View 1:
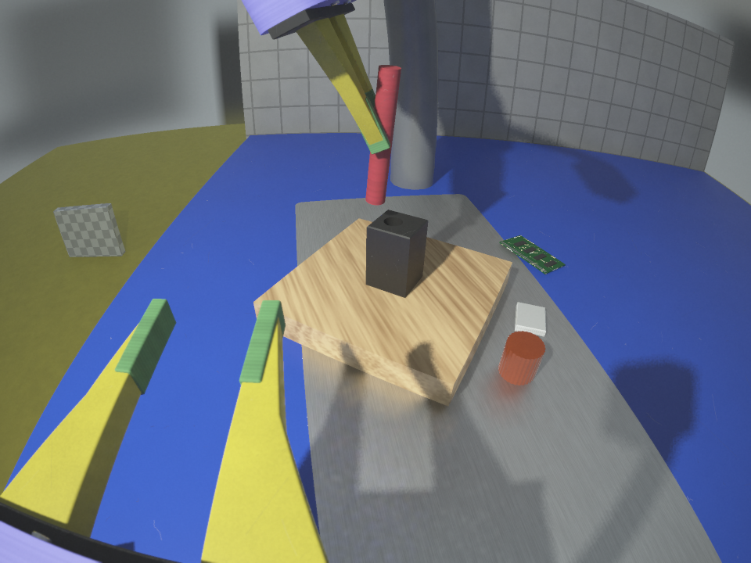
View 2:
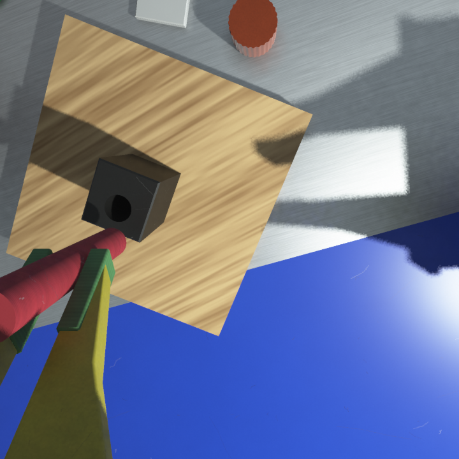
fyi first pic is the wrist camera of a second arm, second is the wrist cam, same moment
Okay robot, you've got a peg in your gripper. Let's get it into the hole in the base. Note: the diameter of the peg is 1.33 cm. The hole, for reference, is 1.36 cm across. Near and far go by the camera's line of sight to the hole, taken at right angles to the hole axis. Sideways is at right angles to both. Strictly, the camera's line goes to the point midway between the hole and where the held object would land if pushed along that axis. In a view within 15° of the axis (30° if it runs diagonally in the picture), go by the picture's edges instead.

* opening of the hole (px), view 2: (117, 208)

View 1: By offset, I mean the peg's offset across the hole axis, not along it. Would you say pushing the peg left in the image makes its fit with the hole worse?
Yes

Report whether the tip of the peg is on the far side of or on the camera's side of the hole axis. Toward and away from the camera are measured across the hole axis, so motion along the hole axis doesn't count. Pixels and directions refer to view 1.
camera's side
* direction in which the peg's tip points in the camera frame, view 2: [0.00, -0.15, 0.99]
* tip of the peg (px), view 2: (111, 242)
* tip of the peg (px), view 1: (375, 200)

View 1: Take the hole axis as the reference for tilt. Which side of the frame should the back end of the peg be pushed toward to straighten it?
Left

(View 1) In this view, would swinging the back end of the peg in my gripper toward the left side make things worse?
No
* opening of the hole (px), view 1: (393, 221)

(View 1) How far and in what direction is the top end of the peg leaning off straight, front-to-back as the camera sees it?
4.6° toward the camera

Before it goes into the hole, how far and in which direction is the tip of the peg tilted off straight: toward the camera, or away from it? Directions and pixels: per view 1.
4.6° away from the camera
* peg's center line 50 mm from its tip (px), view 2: (65, 269)
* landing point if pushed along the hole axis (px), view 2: (124, 233)
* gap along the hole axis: 16.5 mm
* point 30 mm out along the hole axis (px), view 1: (395, 182)
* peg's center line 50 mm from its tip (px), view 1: (382, 131)
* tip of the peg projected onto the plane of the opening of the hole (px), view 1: (374, 221)
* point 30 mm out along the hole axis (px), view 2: (92, 221)
